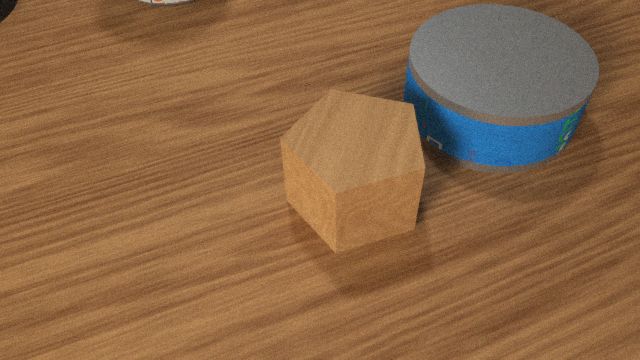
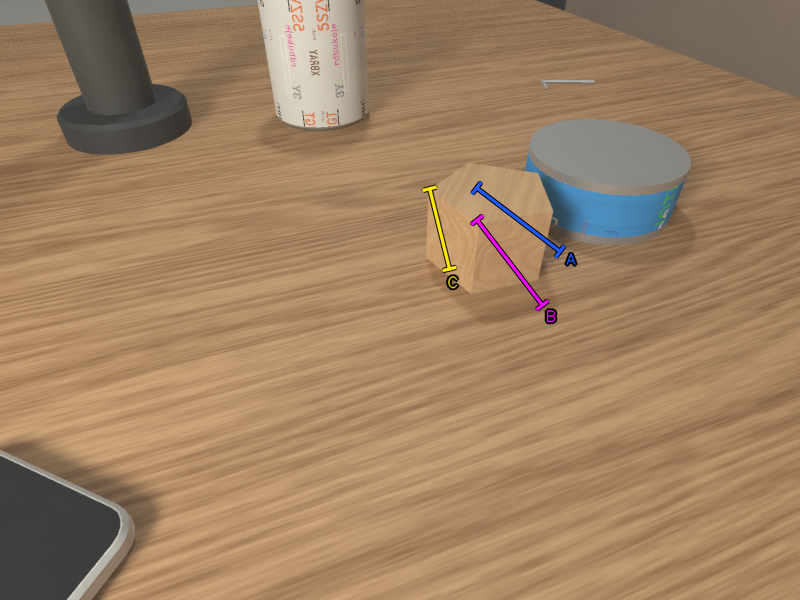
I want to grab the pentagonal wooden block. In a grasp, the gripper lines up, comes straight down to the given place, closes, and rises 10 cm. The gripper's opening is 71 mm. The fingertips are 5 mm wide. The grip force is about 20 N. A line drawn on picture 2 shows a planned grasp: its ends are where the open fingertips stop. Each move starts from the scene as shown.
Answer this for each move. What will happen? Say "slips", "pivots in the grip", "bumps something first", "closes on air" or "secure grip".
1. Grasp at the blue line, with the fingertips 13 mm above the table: slips
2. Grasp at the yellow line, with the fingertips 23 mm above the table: slips
